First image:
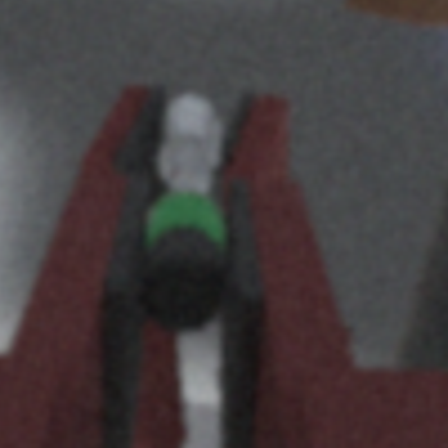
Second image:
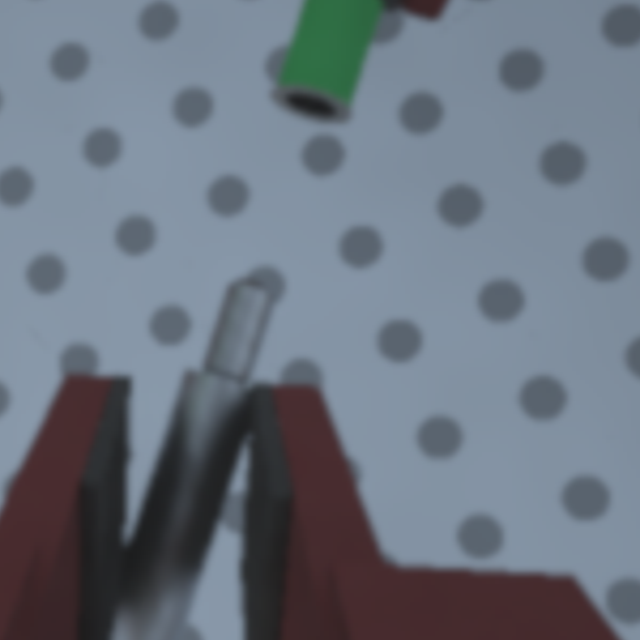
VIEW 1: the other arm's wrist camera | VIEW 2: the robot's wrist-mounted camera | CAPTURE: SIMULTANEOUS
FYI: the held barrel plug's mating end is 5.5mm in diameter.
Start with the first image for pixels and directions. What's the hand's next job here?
It's lined up and straight, so slide it straight in.

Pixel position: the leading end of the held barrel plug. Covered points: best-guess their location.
(188, 182)

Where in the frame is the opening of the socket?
(185, 226)

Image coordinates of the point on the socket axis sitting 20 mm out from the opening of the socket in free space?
(187, 182)

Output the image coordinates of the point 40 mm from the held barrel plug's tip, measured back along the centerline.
(190, 119)

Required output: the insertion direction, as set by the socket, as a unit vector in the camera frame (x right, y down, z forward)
[-0.05, 0.33, -0.94]

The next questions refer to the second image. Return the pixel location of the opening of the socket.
(310, 104)

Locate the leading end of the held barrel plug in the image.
(254, 284)

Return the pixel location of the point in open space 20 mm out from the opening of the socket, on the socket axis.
(254, 281)

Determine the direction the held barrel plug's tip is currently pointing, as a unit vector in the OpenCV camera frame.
[0.31, -0.95, 0.00]

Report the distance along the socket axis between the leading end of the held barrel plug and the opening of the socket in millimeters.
20.3 mm

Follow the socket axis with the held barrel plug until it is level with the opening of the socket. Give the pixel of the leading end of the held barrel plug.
(312, 105)

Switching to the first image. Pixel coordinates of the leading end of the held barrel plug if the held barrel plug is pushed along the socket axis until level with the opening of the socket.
(187, 227)

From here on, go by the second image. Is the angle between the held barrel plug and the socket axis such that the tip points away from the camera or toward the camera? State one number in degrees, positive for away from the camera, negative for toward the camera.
0
